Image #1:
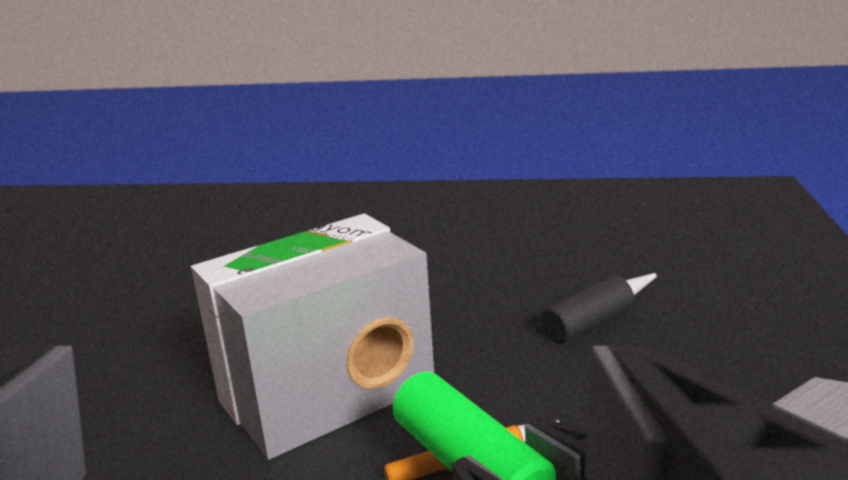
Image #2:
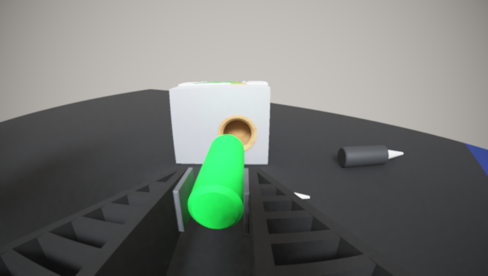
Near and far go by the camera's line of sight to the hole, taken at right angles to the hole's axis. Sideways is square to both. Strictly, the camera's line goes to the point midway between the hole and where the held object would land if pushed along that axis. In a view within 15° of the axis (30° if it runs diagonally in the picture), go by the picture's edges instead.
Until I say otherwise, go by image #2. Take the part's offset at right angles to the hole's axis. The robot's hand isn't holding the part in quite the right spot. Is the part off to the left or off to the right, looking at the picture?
It's off to the left.
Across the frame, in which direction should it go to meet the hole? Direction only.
right
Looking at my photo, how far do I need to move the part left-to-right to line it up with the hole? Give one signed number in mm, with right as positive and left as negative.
+5 mm
